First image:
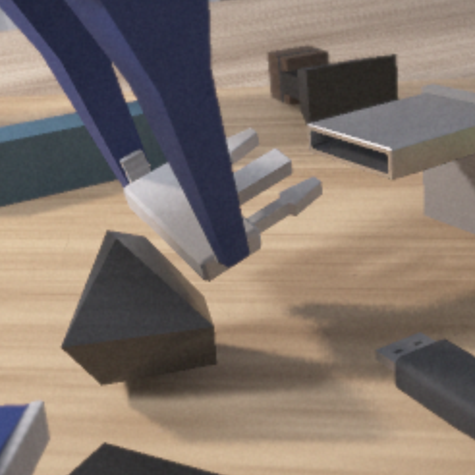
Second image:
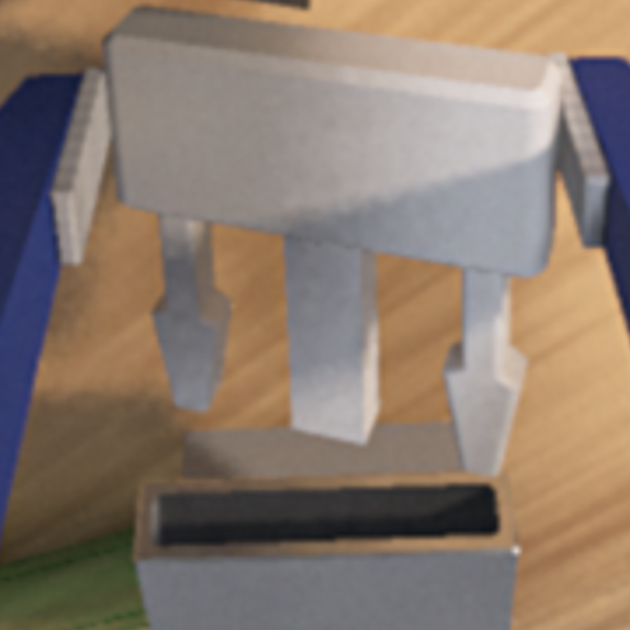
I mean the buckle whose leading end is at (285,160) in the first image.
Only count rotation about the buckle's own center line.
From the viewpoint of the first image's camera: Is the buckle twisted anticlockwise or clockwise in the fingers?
clockwise
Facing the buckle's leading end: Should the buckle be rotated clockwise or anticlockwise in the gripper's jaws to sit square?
clockwise
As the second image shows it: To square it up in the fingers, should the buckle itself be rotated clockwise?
no
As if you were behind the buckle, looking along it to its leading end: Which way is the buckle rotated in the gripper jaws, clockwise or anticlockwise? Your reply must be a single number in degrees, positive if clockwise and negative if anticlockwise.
19
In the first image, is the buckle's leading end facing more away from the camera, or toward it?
away
